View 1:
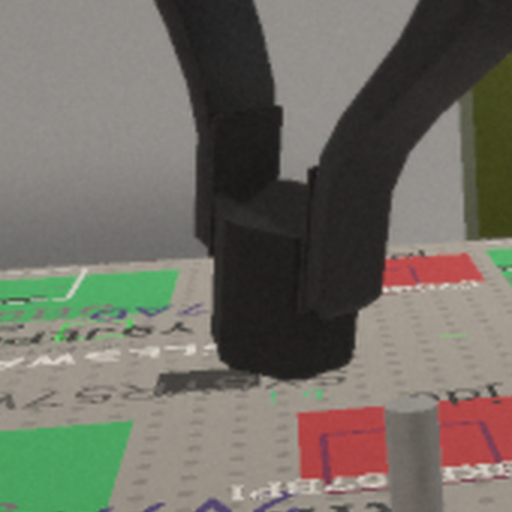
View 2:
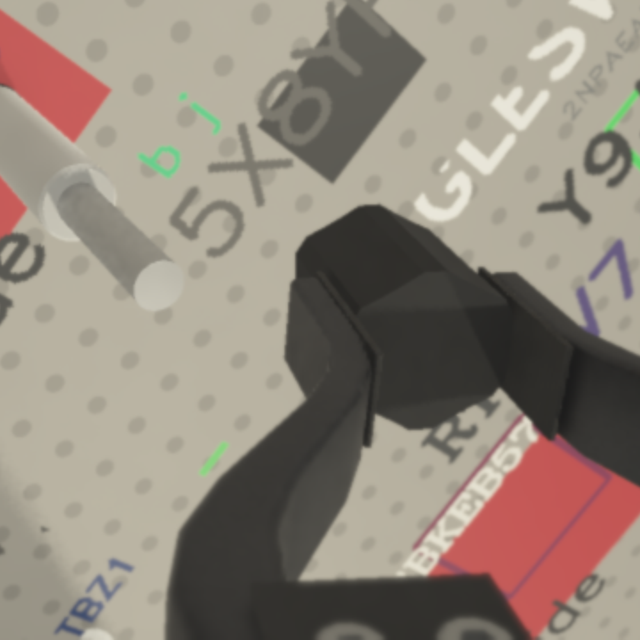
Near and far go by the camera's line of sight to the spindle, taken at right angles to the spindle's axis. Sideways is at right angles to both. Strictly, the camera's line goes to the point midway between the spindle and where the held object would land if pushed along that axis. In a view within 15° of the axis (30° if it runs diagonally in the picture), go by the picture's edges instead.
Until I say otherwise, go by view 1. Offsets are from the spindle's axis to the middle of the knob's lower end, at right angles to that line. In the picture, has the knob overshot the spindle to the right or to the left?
It has overshot to the left.

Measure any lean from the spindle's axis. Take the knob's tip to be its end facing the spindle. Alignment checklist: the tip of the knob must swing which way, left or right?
right

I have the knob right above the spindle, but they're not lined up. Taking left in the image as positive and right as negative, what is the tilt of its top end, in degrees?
-9°

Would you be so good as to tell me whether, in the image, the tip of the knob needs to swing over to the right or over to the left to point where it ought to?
It needs to swing 9° over to the right.

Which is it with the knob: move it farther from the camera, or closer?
Move it closer to the camera, 25.1 mm.

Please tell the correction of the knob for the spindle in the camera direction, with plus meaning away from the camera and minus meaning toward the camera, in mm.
-25.1 mm

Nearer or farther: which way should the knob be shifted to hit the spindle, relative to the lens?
Nearer

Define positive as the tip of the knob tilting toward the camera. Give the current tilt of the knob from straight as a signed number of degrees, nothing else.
-14

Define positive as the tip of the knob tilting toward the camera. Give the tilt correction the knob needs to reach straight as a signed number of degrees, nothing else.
14
